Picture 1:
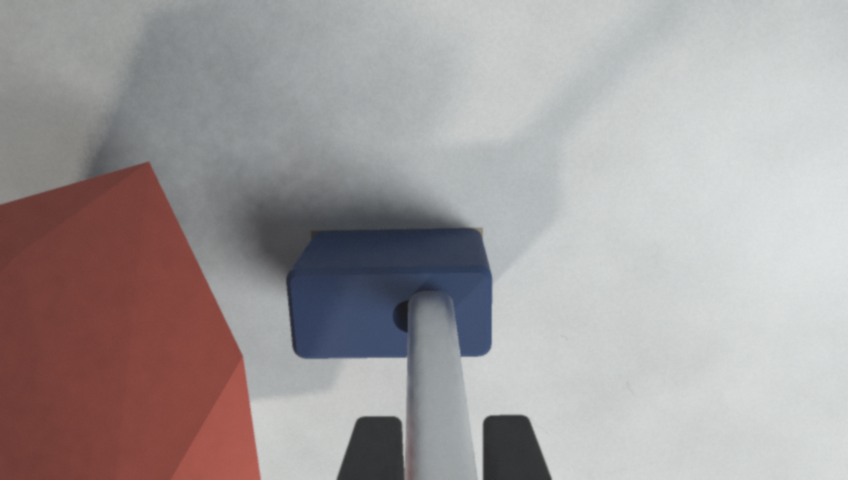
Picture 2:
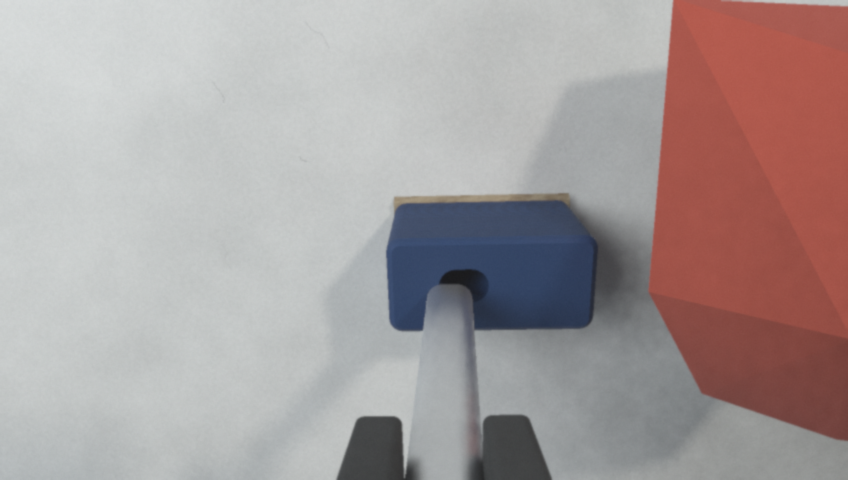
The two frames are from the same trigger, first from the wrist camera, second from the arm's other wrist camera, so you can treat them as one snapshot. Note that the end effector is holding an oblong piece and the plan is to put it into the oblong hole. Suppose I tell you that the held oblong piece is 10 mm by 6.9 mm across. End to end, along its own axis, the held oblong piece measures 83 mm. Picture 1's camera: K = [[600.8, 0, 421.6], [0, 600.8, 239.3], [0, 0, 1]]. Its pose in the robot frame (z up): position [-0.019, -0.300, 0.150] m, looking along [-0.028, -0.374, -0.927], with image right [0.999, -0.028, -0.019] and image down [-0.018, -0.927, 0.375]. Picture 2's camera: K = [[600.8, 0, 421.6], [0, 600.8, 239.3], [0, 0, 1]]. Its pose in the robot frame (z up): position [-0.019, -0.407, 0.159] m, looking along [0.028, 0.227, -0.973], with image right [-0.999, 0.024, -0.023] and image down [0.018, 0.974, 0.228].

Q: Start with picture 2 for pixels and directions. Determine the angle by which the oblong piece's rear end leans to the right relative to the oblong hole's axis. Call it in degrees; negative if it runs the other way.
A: -2

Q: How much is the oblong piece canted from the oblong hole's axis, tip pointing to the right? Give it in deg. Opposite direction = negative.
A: 2

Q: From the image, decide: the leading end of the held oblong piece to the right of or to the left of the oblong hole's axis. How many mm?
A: Left, 3.3 mm

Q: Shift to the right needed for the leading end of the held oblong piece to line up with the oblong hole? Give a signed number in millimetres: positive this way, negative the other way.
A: 3.3

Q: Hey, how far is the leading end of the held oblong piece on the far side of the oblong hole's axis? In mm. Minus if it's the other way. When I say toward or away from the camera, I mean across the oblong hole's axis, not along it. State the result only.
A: 2.6

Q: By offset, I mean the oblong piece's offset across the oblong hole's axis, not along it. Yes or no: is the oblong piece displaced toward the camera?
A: No

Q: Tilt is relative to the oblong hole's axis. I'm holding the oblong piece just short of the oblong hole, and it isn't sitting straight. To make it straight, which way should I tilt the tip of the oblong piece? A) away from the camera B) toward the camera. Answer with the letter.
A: B

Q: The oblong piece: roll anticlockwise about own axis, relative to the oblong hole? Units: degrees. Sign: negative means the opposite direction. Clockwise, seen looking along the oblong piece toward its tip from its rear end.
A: 0

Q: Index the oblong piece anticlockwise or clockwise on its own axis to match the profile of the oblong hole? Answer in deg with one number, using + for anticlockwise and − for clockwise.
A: 0
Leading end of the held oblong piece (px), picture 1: (430, 305)
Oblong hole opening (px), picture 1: (417, 316)
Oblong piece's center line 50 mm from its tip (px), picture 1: (439, 455)
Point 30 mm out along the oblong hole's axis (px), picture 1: (412, 386)
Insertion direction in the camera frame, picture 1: [0.02, -0.29, 0.96]
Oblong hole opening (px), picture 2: (463, 286)
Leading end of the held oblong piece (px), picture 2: (449, 298)
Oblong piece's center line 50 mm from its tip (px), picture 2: (445, 430)
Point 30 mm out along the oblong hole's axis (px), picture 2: (471, 353)
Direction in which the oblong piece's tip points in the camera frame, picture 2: [0.05, -0.28, 0.96]
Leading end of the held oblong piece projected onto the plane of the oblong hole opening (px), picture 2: (449, 298)
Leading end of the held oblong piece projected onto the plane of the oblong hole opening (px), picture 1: (430, 304)

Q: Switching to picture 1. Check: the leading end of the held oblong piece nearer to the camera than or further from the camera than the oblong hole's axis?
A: Nearer
